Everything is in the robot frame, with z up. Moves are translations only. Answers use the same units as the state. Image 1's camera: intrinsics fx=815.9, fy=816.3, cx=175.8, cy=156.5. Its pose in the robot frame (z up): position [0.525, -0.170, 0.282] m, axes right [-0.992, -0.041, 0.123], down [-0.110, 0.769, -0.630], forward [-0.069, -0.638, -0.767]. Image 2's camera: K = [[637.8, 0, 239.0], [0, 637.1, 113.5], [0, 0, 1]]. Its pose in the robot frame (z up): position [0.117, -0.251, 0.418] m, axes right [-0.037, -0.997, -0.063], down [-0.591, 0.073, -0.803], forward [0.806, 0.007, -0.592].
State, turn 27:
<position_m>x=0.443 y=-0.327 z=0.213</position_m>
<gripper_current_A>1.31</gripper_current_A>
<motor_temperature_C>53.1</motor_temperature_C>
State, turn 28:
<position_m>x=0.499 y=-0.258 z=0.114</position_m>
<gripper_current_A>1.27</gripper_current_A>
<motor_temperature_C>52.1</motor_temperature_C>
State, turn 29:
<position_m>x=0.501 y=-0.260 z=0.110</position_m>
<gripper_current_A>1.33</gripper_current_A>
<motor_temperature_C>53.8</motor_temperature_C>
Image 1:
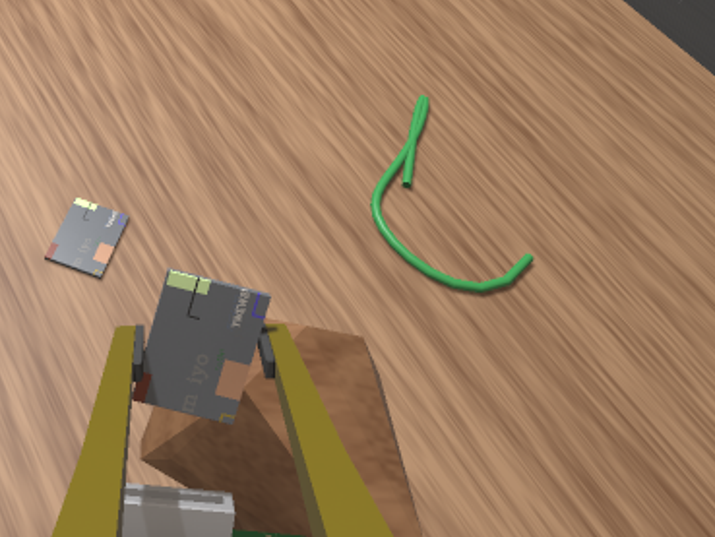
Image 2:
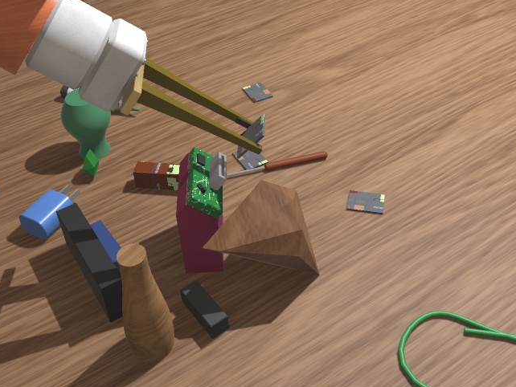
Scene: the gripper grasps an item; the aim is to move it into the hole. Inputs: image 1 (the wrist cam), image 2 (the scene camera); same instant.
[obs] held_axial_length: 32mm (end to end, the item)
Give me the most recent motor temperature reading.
53.8 C
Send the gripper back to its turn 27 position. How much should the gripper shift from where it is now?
x=-0.058 y=-0.067 z=0.103
